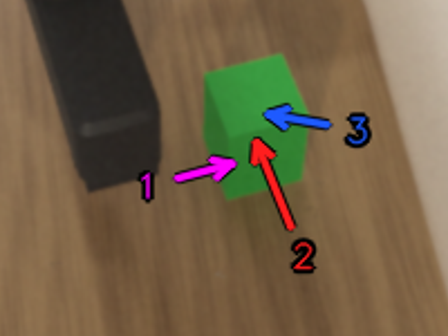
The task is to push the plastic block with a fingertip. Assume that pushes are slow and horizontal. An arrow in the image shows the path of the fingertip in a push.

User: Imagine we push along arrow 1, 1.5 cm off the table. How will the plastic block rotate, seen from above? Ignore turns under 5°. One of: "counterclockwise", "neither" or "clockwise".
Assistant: counterclockwise
